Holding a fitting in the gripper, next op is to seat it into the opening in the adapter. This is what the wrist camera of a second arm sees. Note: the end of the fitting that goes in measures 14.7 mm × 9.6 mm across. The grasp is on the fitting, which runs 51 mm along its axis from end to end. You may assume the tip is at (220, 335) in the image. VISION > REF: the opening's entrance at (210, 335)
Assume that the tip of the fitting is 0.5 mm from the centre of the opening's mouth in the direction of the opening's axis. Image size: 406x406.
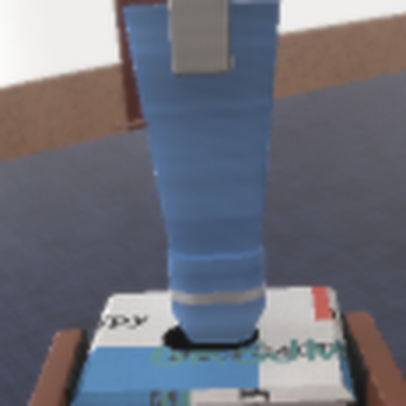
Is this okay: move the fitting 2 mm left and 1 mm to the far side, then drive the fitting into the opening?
Not yet. Swing the fitting's rear end 6° to the near side, pivoting on its tip. Then make that move, and slide it straight in.
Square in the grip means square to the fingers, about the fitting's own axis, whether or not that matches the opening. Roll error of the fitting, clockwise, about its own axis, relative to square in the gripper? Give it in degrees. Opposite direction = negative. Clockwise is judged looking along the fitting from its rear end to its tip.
0
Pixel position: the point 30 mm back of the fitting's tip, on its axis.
(209, 145)
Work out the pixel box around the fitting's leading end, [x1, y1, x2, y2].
[188, 327, 252, 343]
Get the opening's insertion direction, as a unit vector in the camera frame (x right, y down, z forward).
[0.05, 0.95, 0.30]
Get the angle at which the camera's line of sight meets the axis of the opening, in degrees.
63°
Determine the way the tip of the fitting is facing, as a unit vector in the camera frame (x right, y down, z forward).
[0.05, 0.98, 0.21]
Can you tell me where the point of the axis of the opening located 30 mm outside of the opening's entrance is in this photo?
(197, 151)
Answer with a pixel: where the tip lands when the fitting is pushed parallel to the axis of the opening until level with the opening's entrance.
(220, 338)
